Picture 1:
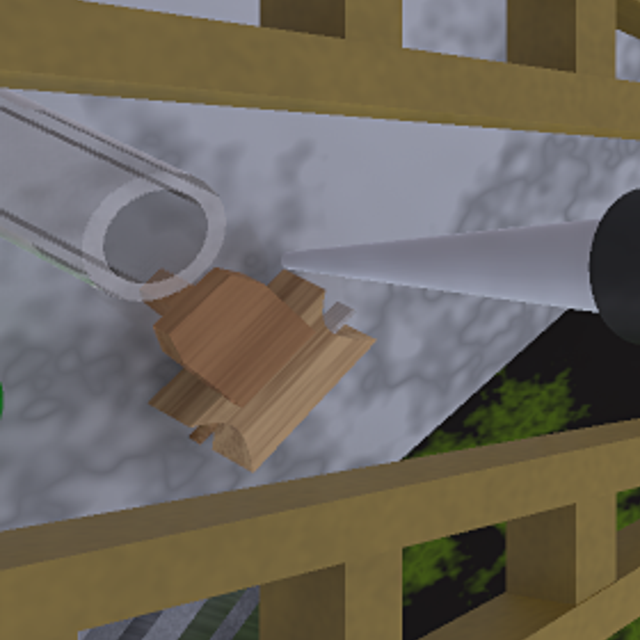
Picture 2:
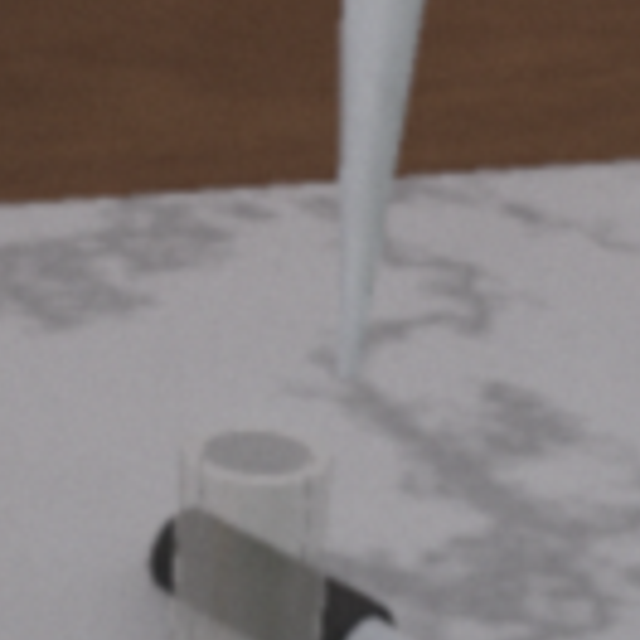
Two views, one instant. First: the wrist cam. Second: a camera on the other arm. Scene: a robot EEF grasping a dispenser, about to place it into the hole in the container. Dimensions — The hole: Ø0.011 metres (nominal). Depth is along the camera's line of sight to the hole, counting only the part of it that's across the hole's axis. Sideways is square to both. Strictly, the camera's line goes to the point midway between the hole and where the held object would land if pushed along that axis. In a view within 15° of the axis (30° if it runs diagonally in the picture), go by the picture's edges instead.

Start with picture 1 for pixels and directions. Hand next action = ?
Tilt the dispenser's rear end 15° toward the bottom of the picture and 12° further from the camera, pivoting on its tip. Move the dispenser 4.0 mm toward the bottom of the picture and 7.6 mm nearer to the camera. Then push it straight in.
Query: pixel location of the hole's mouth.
(157, 236)
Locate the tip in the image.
(289, 260)
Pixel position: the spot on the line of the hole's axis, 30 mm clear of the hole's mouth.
(346, 331)
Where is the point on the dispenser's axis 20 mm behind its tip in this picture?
(410, 262)
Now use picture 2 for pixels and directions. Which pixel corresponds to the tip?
(347, 377)
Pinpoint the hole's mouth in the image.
(257, 452)
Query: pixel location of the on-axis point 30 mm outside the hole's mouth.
(276, 166)
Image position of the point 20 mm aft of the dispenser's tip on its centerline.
(366, 172)
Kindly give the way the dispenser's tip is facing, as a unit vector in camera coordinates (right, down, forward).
[-0.10, 0.99, 0.12]
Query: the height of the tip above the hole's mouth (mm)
9.7
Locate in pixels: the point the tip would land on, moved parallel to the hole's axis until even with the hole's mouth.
(340, 466)
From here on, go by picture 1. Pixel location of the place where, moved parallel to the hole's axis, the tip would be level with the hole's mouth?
(233, 233)
